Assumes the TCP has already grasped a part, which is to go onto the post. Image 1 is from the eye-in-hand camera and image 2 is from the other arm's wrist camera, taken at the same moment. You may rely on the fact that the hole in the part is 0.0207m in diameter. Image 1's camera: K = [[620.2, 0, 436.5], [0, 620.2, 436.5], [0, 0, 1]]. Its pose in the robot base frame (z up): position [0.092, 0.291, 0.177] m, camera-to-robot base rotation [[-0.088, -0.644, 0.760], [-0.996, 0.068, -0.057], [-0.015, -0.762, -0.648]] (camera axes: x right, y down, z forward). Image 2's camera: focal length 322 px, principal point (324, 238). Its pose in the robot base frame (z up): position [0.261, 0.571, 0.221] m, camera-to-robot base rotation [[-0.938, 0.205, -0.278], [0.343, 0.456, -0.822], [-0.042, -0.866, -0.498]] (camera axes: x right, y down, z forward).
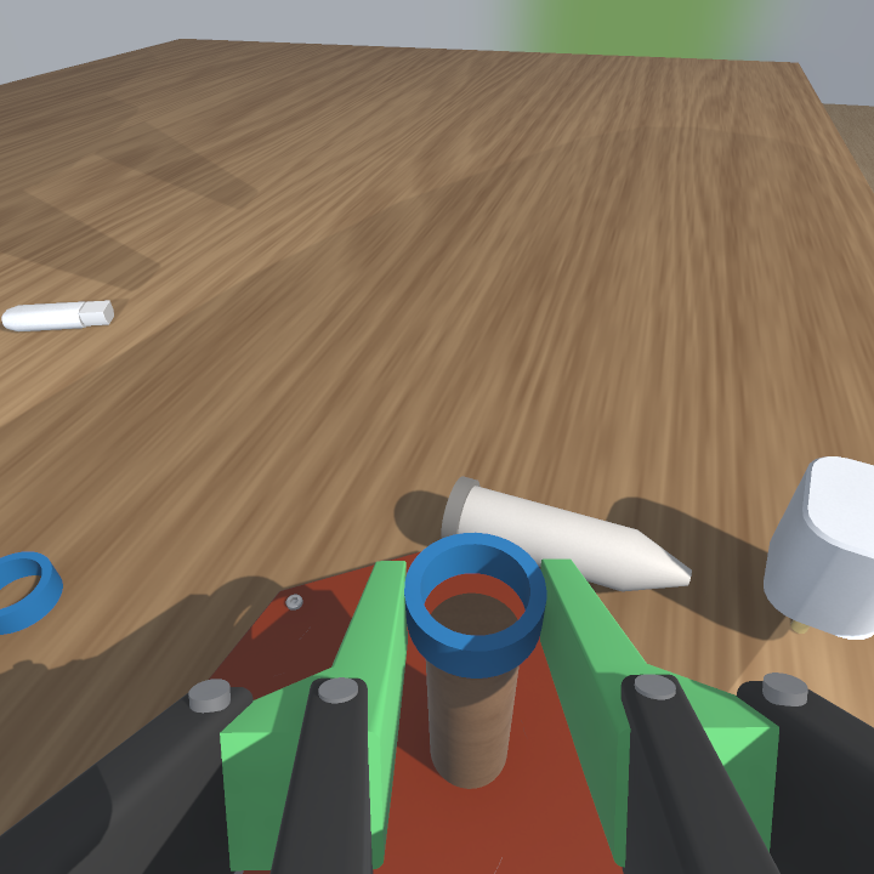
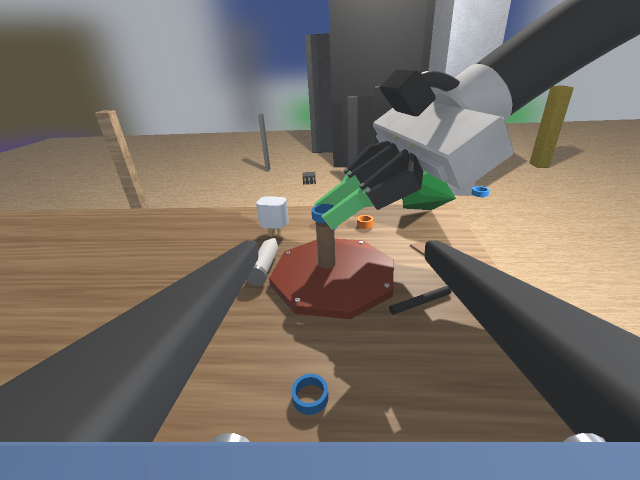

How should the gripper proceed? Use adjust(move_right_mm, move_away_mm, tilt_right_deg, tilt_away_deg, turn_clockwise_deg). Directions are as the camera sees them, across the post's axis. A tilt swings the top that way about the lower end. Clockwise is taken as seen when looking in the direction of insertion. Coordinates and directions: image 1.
adjust(0.0, -0.2, 0, 0, 0)
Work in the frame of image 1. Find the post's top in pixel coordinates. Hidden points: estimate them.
(473, 634)
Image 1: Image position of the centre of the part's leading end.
(473, 615)
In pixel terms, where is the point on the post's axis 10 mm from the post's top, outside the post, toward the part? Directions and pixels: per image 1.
(474, 605)
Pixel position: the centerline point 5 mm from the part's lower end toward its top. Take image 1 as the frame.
(474, 600)
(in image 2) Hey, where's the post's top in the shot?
(324, 222)
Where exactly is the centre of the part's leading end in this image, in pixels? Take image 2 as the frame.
(324, 217)
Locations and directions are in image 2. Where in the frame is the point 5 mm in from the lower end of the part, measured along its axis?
(324, 213)
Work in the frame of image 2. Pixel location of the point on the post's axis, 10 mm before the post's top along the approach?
(324, 214)
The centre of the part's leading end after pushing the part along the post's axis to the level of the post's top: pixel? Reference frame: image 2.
(324, 222)
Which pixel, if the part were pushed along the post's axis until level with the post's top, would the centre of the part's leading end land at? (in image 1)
(473, 633)
